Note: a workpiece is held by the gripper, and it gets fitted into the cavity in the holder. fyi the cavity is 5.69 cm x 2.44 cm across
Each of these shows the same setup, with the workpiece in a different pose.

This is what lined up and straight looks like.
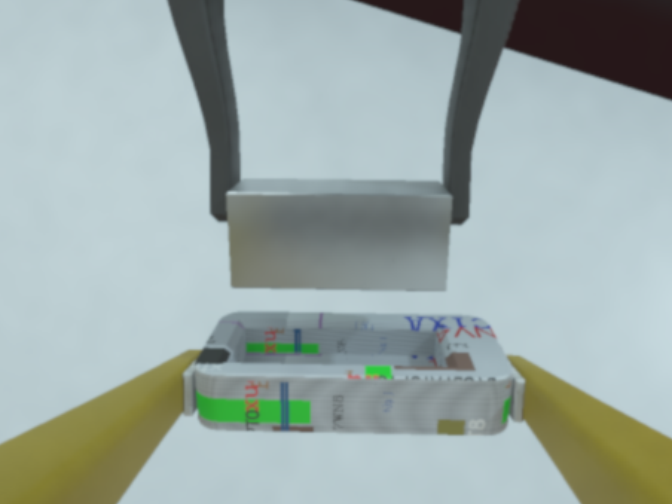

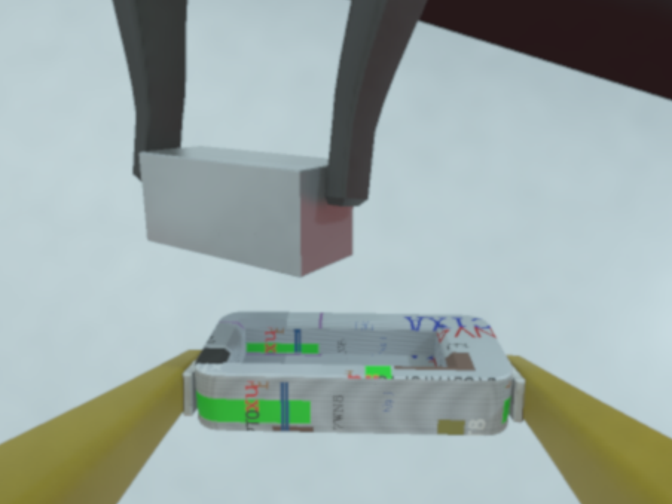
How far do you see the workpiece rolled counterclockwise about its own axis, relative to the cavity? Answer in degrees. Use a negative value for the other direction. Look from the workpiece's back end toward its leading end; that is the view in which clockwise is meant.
-33

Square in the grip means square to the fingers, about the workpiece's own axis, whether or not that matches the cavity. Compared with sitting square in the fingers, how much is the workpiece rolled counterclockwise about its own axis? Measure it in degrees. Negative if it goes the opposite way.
-6

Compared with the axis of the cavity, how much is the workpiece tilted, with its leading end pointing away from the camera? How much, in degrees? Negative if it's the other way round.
0

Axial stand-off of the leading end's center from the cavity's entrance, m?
0.026 m

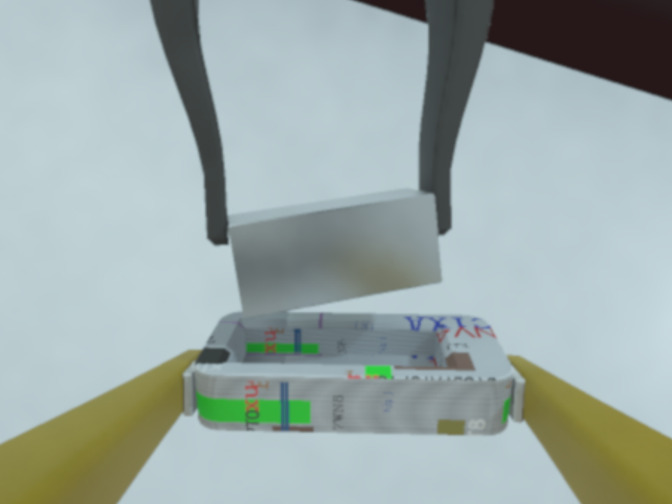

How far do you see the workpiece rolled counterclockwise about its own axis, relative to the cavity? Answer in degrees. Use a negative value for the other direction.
14

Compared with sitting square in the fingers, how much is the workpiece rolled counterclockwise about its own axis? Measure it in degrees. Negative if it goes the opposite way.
1

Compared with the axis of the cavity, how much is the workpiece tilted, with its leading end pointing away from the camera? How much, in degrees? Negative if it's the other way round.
-4

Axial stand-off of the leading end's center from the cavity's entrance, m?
0.013 m

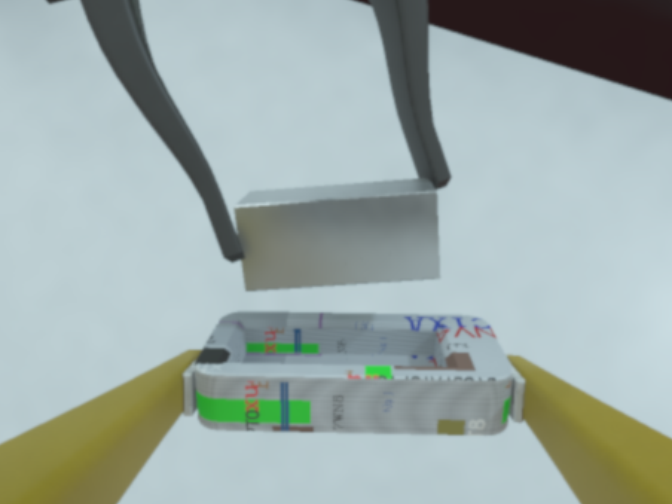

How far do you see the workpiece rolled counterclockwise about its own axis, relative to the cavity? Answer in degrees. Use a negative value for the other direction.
-1

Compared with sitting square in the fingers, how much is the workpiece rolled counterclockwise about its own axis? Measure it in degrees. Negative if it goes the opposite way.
-18

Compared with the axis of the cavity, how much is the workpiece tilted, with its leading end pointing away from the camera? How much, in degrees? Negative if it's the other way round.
0

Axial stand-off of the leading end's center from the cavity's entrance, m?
0.015 m

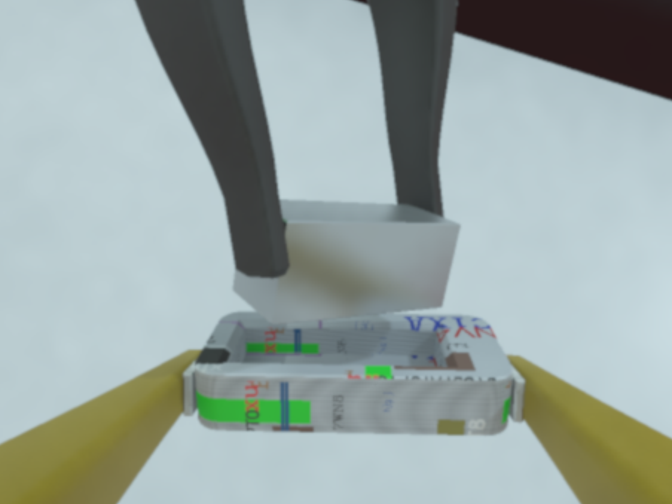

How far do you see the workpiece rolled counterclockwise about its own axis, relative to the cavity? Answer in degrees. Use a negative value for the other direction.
36

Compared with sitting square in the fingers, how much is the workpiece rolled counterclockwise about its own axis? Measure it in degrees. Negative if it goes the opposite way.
-14

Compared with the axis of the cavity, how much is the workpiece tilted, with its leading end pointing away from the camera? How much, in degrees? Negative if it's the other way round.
-1

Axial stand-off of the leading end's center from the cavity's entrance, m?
0.013 m

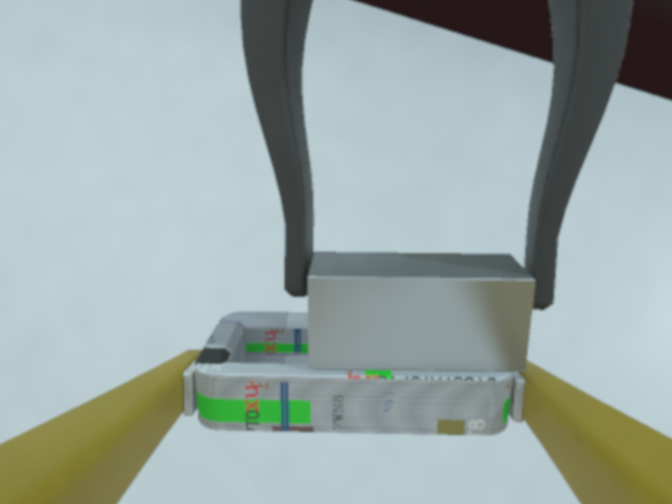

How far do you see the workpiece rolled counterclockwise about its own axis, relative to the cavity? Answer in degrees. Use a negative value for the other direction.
1

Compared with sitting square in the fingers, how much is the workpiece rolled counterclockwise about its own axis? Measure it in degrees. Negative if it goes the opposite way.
7

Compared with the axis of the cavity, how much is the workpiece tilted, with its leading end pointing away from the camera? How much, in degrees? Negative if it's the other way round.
0

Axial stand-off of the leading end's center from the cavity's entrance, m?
0.000 m

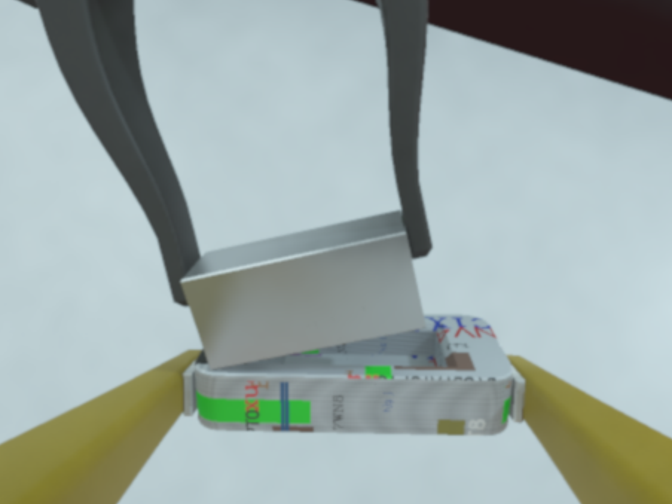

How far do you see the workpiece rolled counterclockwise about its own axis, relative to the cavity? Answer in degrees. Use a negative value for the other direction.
-1

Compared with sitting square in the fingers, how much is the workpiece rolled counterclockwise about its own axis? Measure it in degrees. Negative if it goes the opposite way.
0

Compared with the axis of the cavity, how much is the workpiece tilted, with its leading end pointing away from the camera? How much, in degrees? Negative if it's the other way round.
1

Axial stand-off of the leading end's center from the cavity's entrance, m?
0.007 m

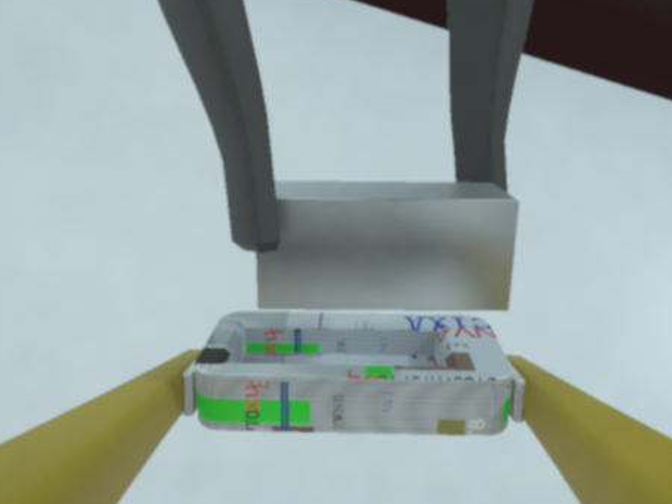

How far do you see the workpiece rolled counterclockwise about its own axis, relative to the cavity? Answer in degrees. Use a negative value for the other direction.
2

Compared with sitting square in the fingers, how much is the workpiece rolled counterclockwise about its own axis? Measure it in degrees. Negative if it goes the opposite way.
-31

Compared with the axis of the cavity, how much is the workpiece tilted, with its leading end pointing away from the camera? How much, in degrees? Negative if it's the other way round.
0

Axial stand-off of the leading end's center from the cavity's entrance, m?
0.022 m
